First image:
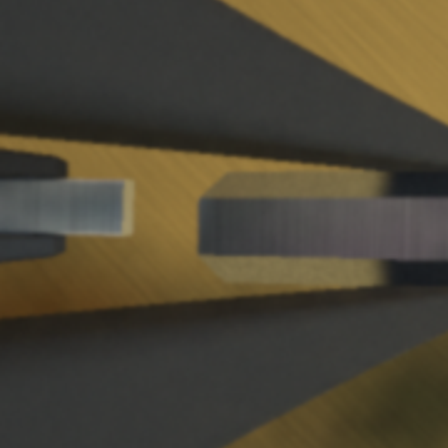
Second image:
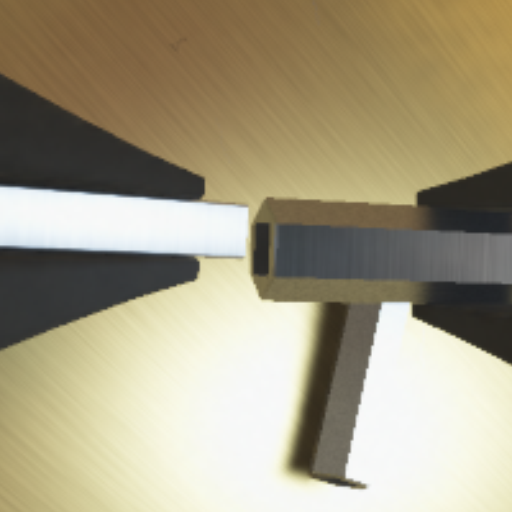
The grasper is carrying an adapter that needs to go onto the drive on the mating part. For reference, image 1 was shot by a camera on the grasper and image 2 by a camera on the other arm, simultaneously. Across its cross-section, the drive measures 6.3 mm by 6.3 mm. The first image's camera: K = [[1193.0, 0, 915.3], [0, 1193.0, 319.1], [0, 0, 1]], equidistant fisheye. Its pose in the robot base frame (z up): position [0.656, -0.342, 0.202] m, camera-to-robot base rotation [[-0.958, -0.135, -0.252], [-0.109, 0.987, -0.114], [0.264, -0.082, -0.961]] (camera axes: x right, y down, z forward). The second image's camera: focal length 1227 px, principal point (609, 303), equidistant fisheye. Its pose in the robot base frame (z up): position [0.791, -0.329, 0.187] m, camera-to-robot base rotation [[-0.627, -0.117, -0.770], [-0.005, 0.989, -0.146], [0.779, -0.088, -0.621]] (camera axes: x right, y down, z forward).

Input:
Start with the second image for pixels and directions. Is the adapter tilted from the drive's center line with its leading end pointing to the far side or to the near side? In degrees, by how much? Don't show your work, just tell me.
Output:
29.6° to the far side

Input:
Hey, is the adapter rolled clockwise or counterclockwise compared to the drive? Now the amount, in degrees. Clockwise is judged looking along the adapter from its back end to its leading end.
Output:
0.7° clockwise

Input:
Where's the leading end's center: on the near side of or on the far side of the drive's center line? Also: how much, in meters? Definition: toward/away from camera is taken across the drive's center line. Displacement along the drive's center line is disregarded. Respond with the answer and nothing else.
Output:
0.0050 m to the far side

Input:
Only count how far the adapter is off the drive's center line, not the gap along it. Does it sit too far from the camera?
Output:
Yes.

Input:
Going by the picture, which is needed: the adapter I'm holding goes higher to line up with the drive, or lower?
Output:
higher

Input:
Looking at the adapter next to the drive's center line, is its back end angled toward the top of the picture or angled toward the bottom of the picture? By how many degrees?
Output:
1.1° up
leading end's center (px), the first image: (223, 227)
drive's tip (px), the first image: (128, 207)
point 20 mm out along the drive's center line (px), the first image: (291, 211)
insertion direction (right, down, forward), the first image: [-0.90, -0.02, -0.44]
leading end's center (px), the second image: (261, 249)
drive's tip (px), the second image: (227, 230)
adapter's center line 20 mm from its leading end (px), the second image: (406, 254)
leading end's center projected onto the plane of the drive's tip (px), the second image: (197, 246)
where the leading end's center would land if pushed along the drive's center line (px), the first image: (135, 225)

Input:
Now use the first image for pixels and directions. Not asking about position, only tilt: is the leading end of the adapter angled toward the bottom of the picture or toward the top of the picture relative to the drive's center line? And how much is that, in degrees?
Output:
1.0° down

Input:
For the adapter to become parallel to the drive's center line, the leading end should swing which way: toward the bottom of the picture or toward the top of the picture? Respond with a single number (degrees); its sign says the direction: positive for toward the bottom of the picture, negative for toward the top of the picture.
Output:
-1.0

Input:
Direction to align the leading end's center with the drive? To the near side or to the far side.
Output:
near side

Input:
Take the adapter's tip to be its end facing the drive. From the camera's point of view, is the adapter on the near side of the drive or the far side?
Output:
The far side.
